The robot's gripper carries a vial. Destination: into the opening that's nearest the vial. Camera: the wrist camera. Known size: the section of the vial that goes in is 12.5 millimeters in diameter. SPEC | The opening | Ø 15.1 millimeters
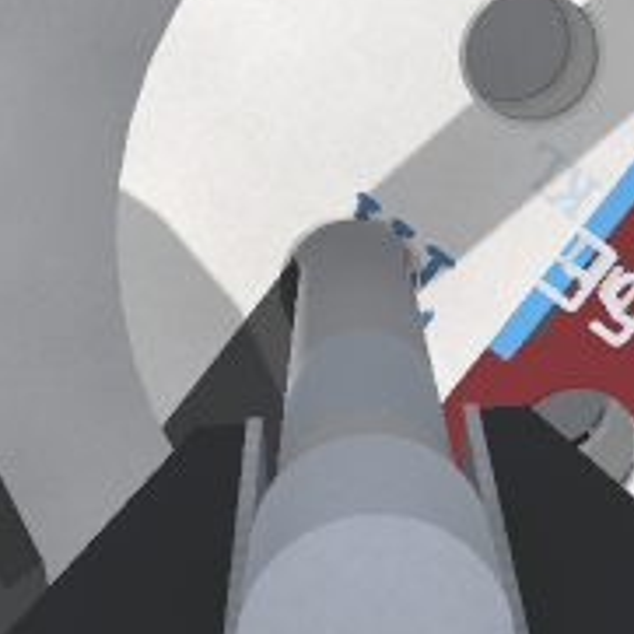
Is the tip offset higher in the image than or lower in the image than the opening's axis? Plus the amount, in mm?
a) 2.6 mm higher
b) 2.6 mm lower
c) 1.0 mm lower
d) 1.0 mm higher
d
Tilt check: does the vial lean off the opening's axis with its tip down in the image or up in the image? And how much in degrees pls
0.0°
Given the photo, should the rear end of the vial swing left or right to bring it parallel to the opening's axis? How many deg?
0.0°
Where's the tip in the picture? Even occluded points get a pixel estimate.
(355, 288)
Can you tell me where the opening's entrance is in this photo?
(352, 285)
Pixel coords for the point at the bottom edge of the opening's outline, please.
(352, 350)
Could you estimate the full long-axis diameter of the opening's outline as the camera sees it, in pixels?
133 px
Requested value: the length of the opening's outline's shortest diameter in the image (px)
129 px
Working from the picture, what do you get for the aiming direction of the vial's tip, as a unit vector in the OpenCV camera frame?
[-0.05, -0.12, 0.99]
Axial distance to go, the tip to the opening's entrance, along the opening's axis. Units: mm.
Hard to tell from nearly end-on: probably 3 to 19 mm. A side view would settle it.
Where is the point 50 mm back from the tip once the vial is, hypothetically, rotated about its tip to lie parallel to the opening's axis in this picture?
(365, 456)
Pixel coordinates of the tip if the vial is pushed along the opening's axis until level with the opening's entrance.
(355, 276)
